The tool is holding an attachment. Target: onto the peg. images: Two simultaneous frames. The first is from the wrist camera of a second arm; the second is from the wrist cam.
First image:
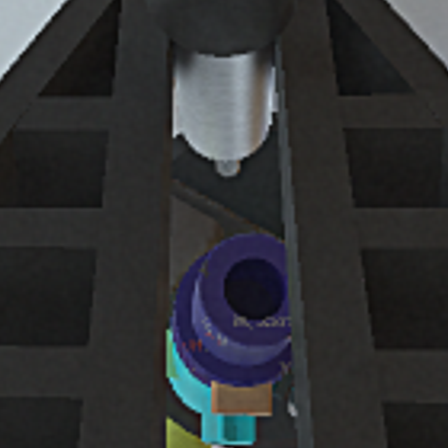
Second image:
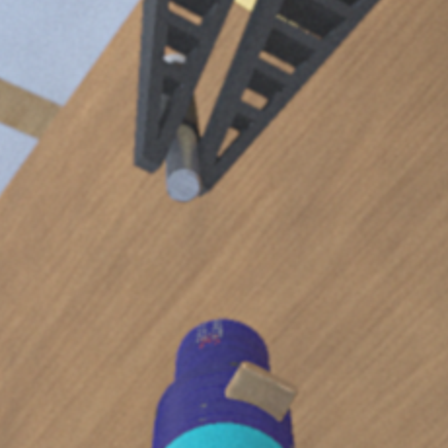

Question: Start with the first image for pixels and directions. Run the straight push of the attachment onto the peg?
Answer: No. Tilt the attachment's tail end 4.0° right, pivoting on its leading end. Move the attachment 3.2 mm left and 1.5 mm away from the camera. Then slide it straight on.
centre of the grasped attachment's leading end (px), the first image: (254, 288)
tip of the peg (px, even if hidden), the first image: (225, 118)
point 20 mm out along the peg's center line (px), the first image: (226, 177)
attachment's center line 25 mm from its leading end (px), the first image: (239, 321)
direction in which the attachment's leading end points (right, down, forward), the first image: [-0.03, -0.41, -0.91]
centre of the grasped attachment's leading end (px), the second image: (222, 360)
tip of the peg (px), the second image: (184, 187)
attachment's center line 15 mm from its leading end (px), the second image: (223, 415)
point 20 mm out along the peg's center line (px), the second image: (187, 225)
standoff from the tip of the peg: 69.1 mm
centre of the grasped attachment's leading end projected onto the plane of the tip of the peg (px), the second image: (201, 187)
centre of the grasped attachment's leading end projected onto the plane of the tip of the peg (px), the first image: (264, 138)

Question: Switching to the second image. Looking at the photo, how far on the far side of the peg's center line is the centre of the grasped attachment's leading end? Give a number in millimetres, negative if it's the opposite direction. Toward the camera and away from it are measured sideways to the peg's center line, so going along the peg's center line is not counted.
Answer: 0.4

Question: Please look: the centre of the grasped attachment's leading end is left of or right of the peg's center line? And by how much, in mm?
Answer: 3.5 mm right

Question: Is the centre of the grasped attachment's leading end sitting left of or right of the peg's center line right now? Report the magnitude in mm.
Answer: 3.5 mm right

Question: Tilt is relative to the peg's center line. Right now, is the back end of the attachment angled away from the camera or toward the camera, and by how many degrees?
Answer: Toward the camera, 2.4 degrees

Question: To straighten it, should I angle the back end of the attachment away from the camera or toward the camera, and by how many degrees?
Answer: Away from the camera, 2.4 degrees
